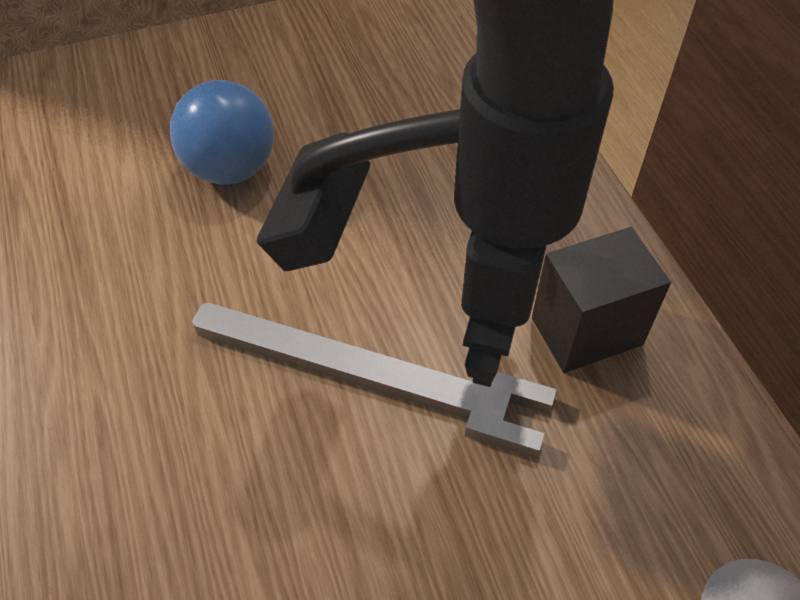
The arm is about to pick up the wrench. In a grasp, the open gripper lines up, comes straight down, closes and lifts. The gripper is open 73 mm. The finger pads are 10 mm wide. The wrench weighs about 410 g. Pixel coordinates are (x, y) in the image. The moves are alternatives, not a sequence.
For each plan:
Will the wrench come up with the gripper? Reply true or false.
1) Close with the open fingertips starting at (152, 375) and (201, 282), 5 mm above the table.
false
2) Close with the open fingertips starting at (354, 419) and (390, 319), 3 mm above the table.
true
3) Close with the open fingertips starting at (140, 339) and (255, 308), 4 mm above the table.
false
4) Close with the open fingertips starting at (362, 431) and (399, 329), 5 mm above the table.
true
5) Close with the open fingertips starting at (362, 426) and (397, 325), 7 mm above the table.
true
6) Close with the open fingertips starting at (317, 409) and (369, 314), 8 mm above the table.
true
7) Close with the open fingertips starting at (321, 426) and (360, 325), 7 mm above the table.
true
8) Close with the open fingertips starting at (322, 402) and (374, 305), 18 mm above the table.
false
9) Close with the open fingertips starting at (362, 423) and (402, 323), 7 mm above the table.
true
